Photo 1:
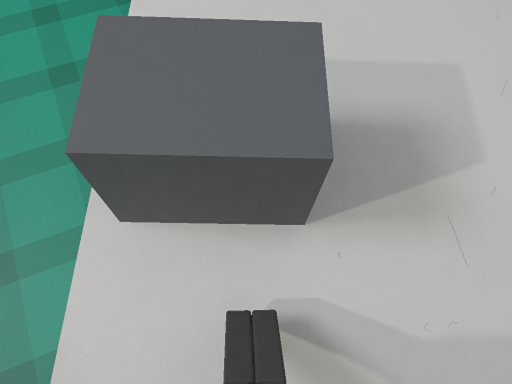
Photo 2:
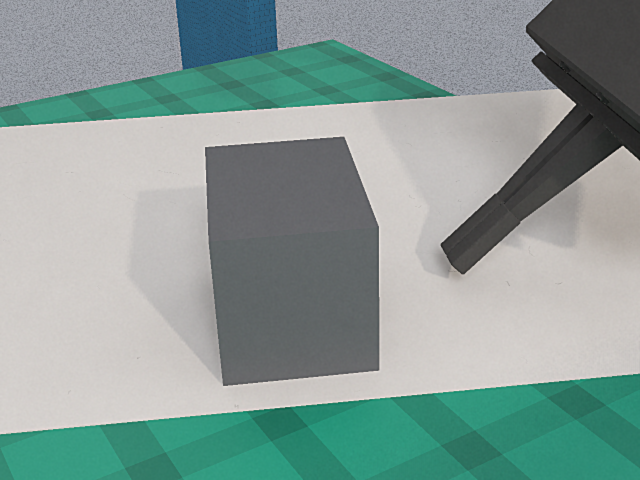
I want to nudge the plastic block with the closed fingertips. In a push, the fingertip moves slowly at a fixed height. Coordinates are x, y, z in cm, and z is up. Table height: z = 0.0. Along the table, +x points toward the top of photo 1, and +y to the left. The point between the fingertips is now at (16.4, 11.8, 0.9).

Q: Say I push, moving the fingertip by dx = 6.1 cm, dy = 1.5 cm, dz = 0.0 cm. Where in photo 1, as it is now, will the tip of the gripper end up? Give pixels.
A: (214, 161)

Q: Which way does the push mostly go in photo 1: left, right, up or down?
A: up

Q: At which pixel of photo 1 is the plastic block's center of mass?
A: (211, 130)

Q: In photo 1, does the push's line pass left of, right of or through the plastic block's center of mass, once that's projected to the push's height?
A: Through it

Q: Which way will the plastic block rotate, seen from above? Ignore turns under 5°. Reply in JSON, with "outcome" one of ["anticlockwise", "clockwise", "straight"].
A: {"outcome": "straight"}

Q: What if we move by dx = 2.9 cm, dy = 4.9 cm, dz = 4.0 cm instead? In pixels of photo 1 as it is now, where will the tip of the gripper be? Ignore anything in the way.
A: (79, 187)

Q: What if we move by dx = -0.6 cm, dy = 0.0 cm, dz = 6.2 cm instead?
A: (259, 310)
